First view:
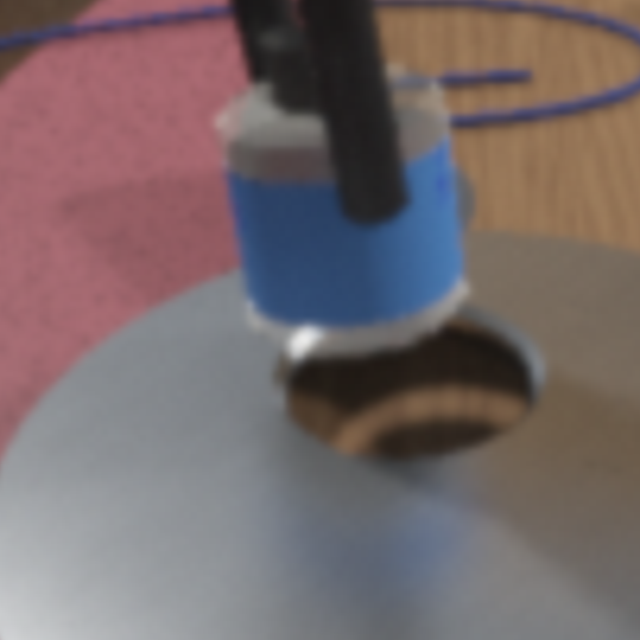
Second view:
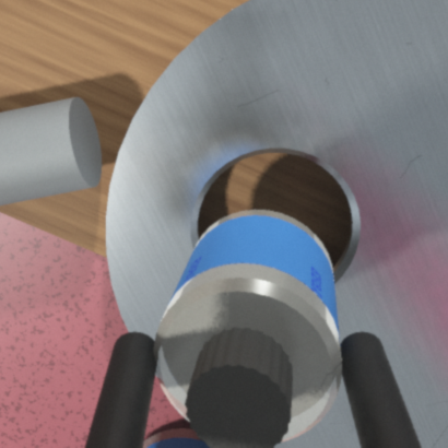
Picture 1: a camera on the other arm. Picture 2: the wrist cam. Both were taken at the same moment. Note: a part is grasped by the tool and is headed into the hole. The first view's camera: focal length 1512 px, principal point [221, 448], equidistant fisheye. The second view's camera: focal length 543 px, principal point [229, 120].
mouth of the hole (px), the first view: [408, 373]
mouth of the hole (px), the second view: [275, 230]
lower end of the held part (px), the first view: [358, 309]
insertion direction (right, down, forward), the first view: [0.11, 0.78, 0.61]
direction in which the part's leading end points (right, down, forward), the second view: [0.14, -0.21, 0.97]
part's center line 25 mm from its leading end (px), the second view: [252, 324]
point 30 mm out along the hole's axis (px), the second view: [285, 277]
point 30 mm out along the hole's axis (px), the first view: [400, 237]
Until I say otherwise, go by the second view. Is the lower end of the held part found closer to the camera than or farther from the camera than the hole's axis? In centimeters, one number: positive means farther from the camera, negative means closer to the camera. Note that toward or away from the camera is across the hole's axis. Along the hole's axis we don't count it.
0.66
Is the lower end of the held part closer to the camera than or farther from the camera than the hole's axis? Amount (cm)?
0.66 cm farther
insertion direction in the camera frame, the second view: [0.00, -0.20, 0.98]
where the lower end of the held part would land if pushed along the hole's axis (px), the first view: [362, 368]
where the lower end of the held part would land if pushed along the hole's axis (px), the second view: [258, 252]
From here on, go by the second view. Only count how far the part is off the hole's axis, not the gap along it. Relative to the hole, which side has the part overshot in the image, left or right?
Left
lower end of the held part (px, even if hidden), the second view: [261, 273]
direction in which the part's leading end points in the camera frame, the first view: [0.16, 0.85, 0.50]
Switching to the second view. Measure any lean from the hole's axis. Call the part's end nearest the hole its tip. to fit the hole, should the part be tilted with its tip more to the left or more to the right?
left
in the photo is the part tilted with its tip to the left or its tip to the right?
right
